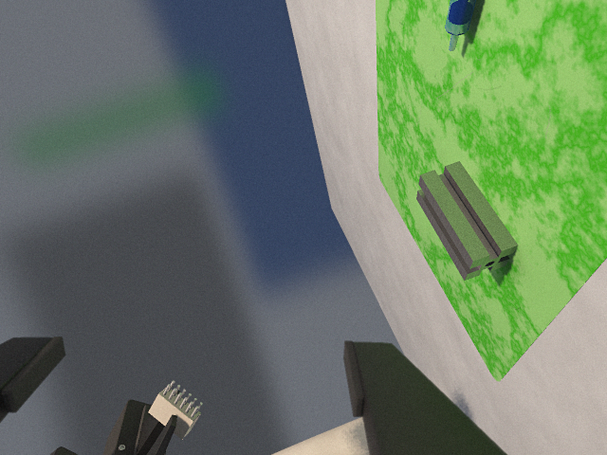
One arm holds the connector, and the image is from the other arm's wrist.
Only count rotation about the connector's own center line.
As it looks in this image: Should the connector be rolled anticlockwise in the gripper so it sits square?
Yes

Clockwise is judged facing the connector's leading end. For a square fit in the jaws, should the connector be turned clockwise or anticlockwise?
Anticlockwise

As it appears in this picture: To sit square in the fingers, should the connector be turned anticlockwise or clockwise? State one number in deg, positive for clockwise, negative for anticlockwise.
-30.8

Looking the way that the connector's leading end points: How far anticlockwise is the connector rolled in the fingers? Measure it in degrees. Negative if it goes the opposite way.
30.8
